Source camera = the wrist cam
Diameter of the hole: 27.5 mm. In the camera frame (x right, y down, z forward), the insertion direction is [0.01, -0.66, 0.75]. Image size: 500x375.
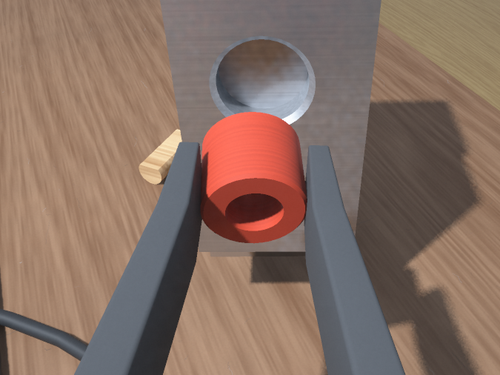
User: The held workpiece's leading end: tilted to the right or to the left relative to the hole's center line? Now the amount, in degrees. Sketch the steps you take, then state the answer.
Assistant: Leading end at (251, 149)
20 mm back along its center line: (254, 208)
If it were straight, that would be at (247, 200)
The difference has a component of 6.9 px to the right
At about 4.27 px/mm, that's 6.9 / 4.27 = 1.6 mm
Its rear end leans asin(1.6 / 20) = 5° that way, so its leading end points to the left
=> Left, 5°

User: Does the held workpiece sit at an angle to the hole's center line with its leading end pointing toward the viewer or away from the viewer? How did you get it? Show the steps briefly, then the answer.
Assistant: If it were straight, the held workpiece would be seen about 36° from end-on
It's seen about 44° from end-on
Its rear end leans 44 - 36 = 8° away from the viewer, so its leading end points toward the viewer
=> Toward

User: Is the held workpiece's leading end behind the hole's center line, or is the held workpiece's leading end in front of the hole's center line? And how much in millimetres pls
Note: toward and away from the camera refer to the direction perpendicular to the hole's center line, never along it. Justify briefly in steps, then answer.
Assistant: Leading end at (251, 149), hole at (262, 86)
Gap along the axis ≈ 26.6 mm
Pushed straight in, it lands at (254, 96)
Its miss has a component of 10.7 px away from the viewer
Scale that way ≈ 3.0 px/mm
Offset = 10.7 / 3.0 = 3.6 mm
=> Behind, 3.6 mm

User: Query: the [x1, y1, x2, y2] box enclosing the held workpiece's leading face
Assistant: [202, 112, 299, 182]

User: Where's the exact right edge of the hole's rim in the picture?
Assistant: (309, 89)

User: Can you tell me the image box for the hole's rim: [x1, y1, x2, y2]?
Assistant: [215, 42, 309, 125]

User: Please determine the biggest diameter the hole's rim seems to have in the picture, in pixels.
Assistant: 94 px

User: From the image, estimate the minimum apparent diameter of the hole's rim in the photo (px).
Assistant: 83 px

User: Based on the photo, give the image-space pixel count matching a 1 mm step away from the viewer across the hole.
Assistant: 3.0

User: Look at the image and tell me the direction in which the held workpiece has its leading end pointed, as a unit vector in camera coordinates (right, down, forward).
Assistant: [-0.06, -0.76, 0.65]

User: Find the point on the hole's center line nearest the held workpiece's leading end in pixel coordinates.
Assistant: (259, 139)
